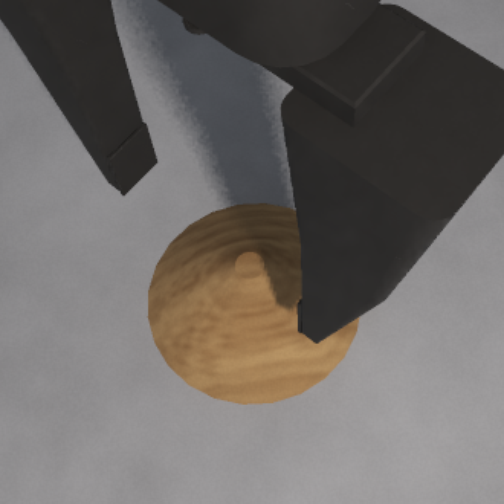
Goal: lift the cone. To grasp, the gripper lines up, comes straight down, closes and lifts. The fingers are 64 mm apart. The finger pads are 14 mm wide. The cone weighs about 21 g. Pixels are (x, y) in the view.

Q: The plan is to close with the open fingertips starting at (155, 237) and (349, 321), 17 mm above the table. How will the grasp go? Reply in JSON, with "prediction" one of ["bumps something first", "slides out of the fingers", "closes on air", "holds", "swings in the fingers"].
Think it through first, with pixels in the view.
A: Way in: clear.
The fingers overlap it by 10 mm from their tips.
They meet a corner or a slope.
That's too steep for friction to hold.
Answer: {"prediction": "slides out of the fingers"}
